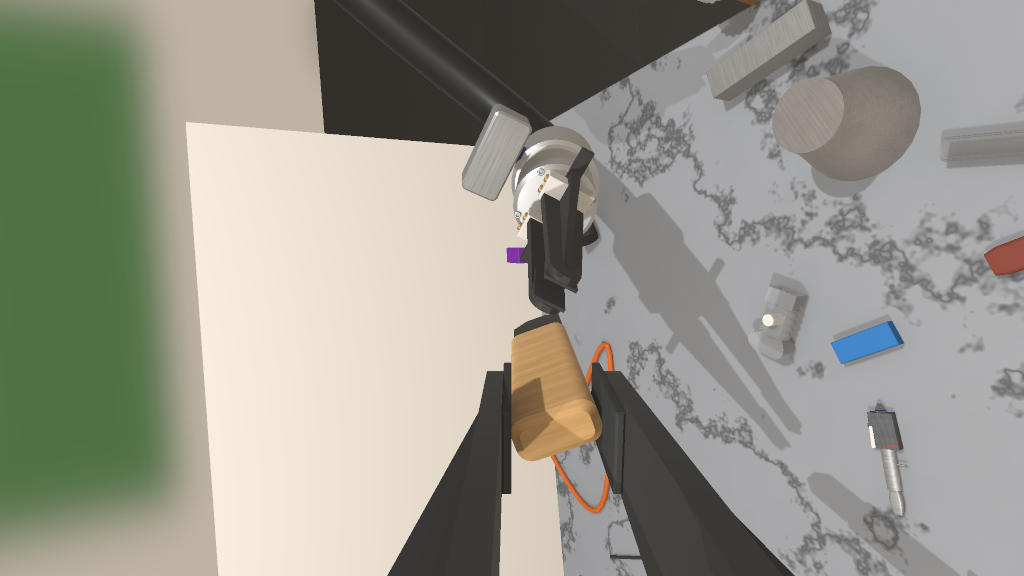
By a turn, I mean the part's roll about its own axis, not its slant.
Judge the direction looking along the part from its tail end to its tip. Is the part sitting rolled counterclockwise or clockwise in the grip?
counterclockwise
